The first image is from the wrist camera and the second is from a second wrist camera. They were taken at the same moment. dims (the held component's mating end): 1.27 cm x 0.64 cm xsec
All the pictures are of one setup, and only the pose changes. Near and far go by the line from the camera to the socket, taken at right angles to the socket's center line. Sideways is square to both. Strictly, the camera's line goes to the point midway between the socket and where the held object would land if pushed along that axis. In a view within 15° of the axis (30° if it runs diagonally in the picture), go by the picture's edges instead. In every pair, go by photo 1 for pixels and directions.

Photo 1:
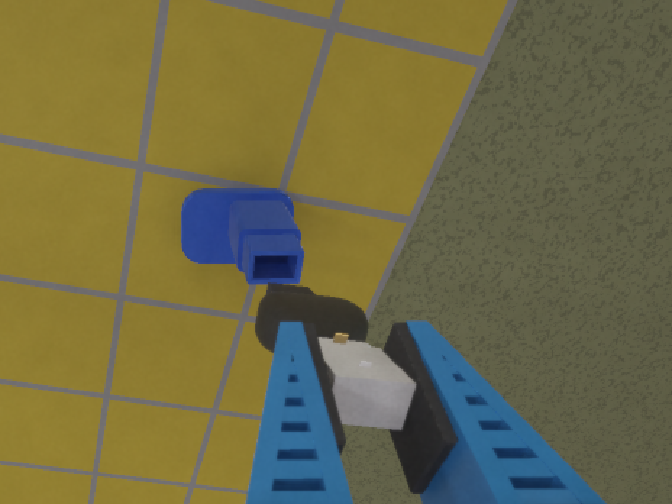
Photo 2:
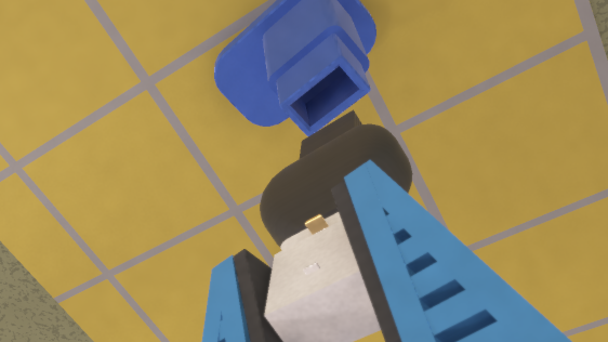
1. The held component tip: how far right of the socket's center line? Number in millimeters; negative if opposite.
-0.1
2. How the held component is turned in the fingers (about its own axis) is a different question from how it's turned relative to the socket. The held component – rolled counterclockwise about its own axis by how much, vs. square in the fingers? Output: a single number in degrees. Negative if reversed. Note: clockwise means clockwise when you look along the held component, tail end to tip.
-7
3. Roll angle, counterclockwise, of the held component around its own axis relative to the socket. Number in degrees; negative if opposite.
-7
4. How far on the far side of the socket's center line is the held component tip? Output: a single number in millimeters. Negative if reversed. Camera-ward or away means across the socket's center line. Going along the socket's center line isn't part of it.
0.0
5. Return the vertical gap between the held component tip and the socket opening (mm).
19.8 mm

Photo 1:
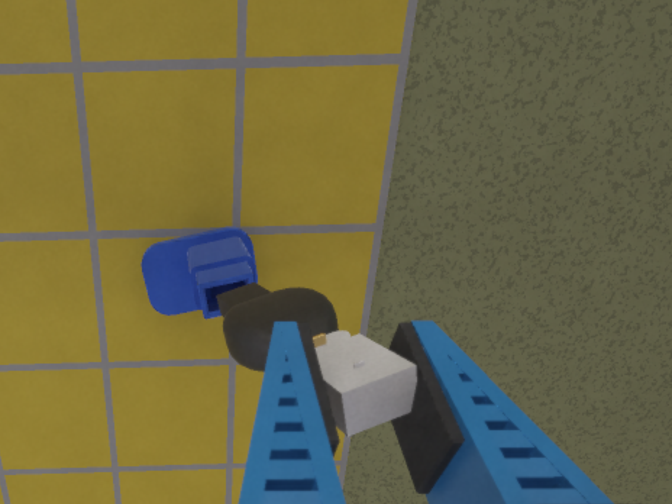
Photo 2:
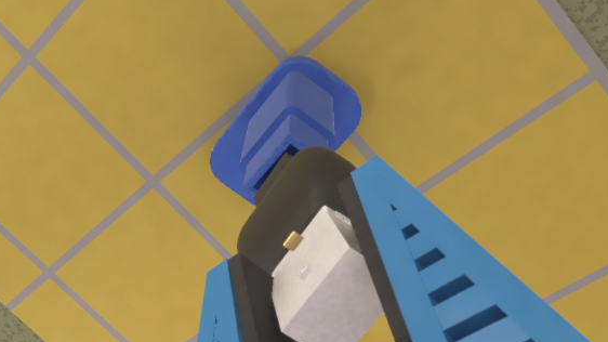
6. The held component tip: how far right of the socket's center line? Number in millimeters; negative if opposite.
2.4
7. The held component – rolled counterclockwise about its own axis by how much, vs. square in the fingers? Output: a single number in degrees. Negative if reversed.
16
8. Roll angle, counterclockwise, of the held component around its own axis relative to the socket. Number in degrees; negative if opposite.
3
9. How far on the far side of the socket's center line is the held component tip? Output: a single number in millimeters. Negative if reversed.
-2.0
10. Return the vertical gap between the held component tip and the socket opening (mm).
10.0 mm

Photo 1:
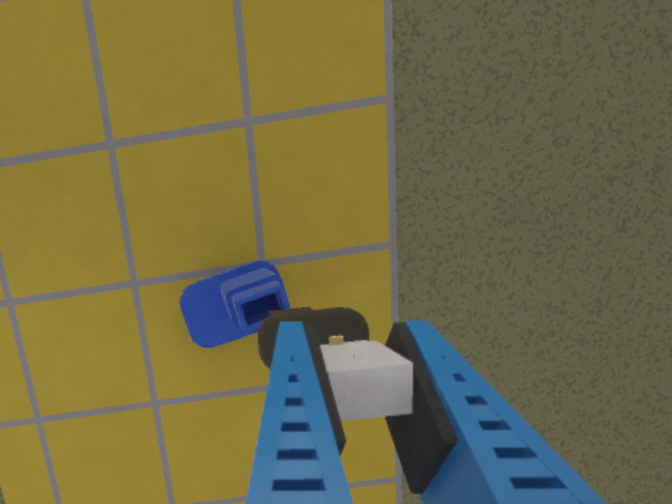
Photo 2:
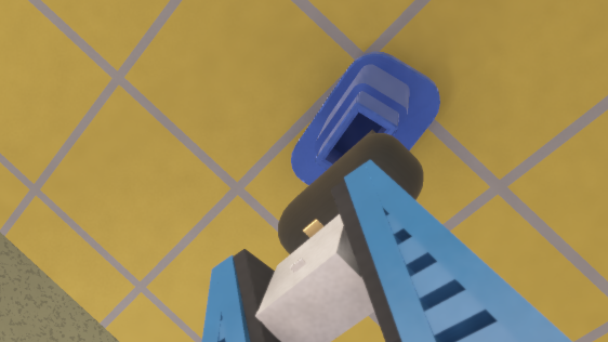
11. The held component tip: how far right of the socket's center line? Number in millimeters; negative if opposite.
4.3
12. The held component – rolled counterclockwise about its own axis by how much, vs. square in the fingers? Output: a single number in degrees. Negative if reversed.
7
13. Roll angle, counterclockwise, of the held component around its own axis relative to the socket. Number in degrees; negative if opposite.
-13
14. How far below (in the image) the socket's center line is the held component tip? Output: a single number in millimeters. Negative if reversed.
-0.8
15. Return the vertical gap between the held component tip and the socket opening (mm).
24.6 mm

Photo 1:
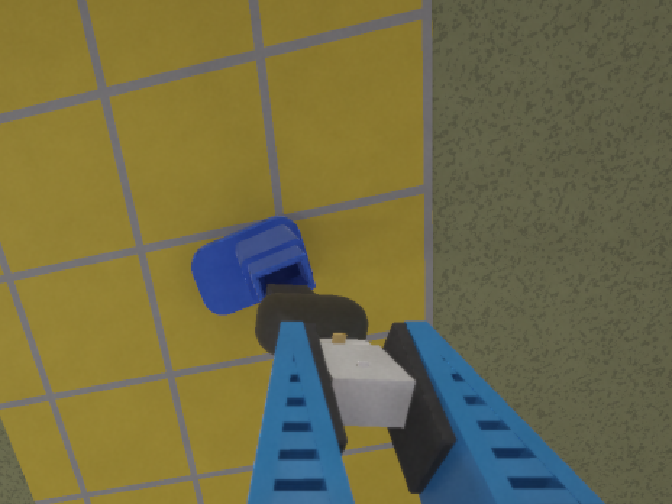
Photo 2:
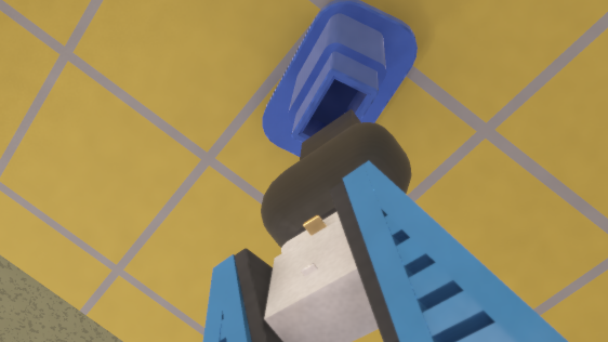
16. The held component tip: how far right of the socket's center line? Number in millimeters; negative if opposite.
-1.5
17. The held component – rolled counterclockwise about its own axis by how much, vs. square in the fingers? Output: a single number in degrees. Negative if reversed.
-3
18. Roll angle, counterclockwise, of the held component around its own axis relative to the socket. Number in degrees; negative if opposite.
-25
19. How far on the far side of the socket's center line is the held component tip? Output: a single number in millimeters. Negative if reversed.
1.0
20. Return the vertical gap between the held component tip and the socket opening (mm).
9.1 mm

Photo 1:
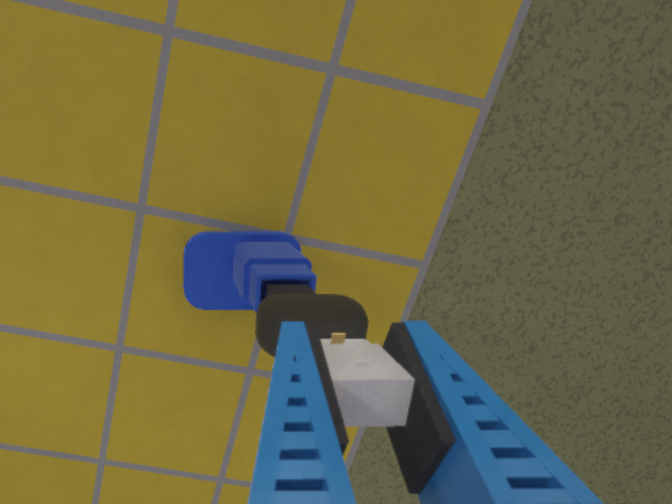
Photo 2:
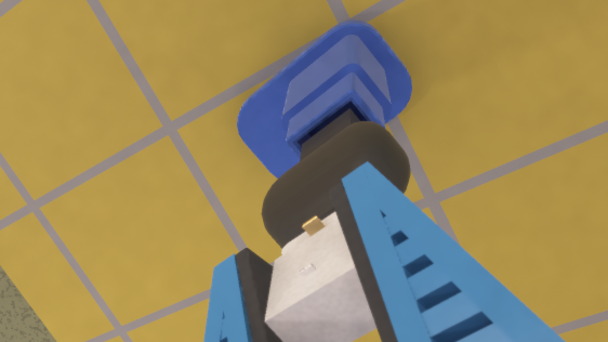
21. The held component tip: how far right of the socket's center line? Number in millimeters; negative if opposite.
0.0
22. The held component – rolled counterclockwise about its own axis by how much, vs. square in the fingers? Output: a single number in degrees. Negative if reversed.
0
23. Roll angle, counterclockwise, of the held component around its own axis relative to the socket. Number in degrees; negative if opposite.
0
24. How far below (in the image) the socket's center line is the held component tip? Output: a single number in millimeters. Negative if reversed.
0.0
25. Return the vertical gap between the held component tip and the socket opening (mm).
0.2 mm

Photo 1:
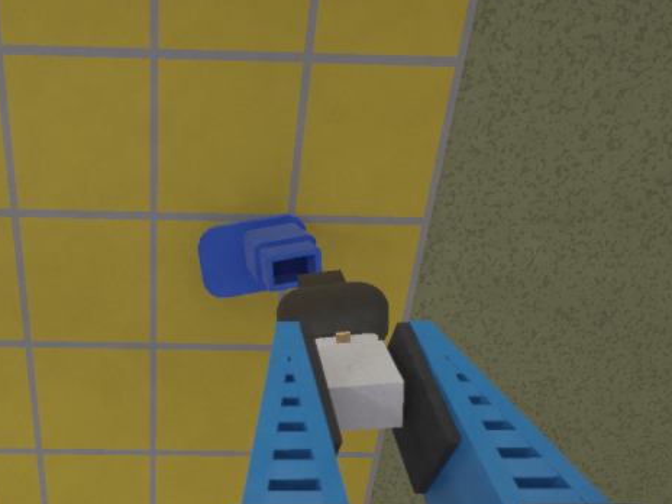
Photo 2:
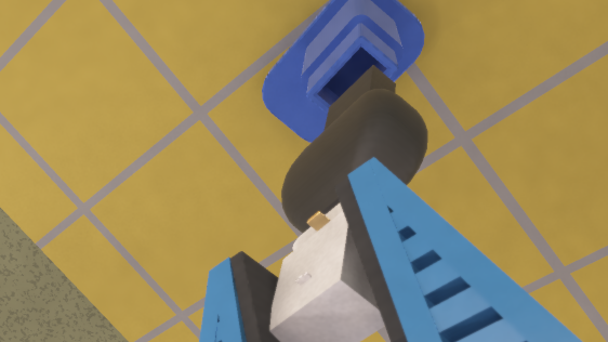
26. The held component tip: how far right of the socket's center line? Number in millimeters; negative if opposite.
3.1
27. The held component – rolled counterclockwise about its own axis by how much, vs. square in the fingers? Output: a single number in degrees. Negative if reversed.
10
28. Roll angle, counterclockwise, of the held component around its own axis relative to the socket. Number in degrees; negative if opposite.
0
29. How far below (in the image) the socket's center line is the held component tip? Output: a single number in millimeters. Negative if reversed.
-0.9
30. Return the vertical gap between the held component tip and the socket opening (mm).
20.3 mm
